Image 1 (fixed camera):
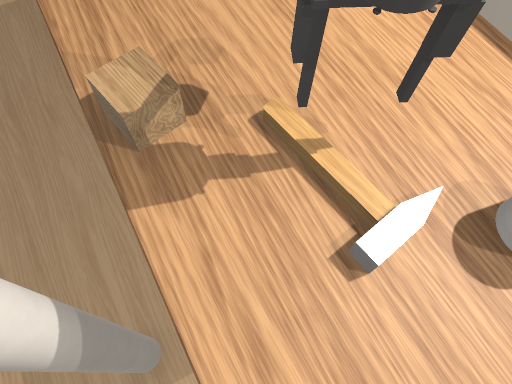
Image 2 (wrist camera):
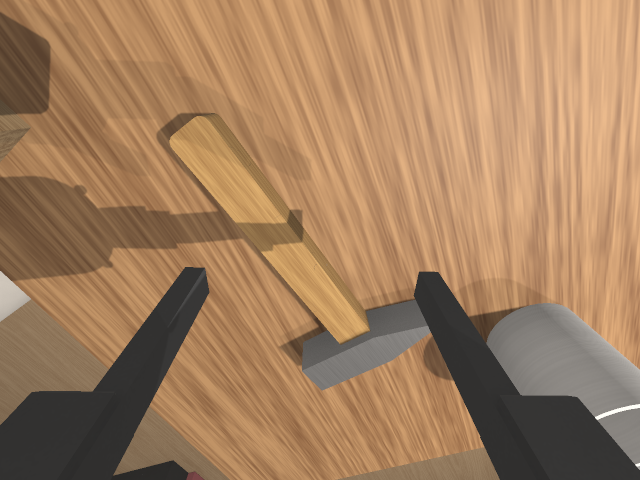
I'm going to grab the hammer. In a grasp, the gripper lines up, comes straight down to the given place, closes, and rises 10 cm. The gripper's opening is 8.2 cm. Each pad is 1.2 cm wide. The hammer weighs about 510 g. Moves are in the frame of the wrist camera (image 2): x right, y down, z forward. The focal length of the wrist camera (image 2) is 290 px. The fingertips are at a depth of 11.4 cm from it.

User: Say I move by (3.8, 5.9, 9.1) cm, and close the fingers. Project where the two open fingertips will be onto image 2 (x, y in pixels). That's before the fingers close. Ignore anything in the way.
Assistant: (311, 345) and (427, 346)

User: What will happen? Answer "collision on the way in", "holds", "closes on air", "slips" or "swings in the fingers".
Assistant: holds

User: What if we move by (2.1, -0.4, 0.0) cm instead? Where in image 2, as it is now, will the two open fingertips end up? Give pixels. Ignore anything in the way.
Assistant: (261, 269) and (469, 273)

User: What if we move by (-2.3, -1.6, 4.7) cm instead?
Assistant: (198, 239) and (346, 242)

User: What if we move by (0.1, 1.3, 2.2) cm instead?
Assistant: (228, 301) and (402, 304)

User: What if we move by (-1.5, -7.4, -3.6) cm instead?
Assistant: (96, 20) and (403, 31)

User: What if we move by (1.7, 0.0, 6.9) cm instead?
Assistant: (277, 264) and (407, 267)

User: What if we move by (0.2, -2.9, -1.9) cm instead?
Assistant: (189, 199) and (440, 205)

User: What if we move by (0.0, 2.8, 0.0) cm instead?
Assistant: (207, 352) and (416, 355)
